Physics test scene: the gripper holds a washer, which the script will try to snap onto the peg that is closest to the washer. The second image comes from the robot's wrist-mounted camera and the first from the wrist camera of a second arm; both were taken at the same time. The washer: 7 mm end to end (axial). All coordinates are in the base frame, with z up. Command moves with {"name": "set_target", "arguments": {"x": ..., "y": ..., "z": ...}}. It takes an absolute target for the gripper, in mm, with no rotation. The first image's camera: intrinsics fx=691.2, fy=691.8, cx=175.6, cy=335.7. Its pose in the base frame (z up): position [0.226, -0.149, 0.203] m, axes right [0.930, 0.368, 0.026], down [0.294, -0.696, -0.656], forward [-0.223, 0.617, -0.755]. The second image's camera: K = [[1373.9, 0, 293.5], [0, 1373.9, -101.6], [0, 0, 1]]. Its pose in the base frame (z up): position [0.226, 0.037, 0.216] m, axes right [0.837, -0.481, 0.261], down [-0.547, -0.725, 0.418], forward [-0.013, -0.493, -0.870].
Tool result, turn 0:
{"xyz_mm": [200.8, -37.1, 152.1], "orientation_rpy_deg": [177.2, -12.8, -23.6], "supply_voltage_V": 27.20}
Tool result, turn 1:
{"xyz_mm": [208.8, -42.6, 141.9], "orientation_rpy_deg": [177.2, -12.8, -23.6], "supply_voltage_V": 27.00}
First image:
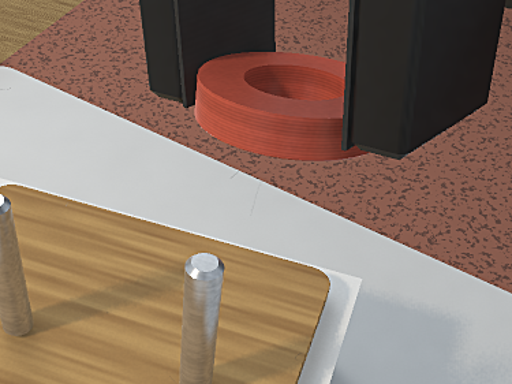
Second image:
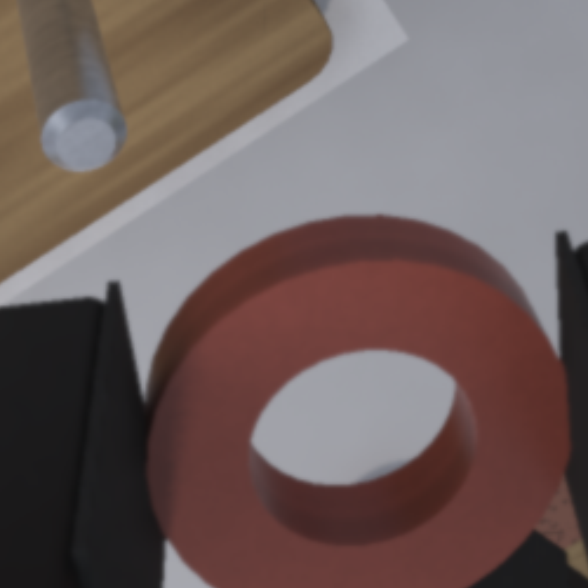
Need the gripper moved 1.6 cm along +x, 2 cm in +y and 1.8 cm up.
{"name": "set_target", "arguments": {"x": 224.8, "y": -22.6, "z": 159.9}}

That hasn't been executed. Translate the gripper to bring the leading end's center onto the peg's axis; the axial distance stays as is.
{"name": "set_target", "arguments": {"x": 194.3, "y": -37.1, "z": 141.9}}

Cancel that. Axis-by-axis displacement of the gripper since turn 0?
[8.0, -5.5, -10.2]

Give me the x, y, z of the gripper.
[208.8, -42.6, 141.9]

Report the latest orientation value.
[177.2, -12.8, -23.6]
